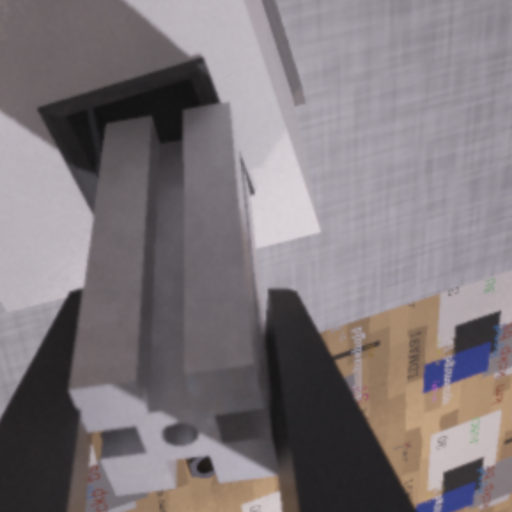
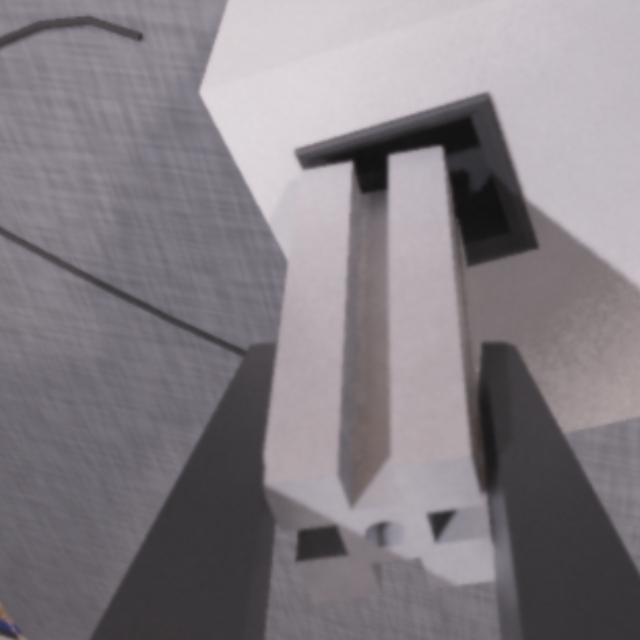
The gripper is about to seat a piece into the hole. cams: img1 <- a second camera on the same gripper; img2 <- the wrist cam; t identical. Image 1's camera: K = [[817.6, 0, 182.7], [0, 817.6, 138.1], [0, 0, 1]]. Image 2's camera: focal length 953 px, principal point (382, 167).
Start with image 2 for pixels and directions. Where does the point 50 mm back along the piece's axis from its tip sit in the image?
(386, 519)
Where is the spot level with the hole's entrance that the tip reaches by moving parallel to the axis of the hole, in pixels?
(385, 205)
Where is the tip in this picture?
(385, 215)
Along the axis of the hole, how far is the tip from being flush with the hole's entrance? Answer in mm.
2 mm
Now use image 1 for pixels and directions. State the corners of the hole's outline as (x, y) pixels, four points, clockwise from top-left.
(64, 122), (190, 84), (231, 187), (114, 219)
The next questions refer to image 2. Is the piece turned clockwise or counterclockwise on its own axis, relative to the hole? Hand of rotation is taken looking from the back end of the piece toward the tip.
Clockwise
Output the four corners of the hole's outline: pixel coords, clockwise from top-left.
(324, 166), (472, 122), (512, 239), (375, 276)
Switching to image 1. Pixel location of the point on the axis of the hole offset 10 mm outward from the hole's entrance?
(147, 192)
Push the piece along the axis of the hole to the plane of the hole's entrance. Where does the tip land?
(181, 154)
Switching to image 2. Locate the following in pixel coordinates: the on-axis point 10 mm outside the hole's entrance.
(423, 247)
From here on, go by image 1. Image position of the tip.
(180, 162)
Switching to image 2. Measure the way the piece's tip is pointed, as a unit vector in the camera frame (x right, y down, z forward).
[0.00, -0.57, 0.82]
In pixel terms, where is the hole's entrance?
(421, 203)
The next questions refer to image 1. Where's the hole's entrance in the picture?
(150, 155)
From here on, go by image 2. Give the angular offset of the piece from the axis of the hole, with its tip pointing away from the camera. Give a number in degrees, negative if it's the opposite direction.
0
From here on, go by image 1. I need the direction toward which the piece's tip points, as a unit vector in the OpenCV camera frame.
[0.00, -0.57, 0.82]
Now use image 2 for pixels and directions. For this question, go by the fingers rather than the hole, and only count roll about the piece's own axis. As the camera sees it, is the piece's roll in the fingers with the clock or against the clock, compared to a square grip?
against the clock
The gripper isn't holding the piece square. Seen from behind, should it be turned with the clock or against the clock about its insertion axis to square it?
It should be turned with the clock.
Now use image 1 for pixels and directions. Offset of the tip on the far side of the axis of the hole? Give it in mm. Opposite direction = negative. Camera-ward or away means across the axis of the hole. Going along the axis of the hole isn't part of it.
0
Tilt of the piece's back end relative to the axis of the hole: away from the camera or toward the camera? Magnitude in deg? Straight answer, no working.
0°
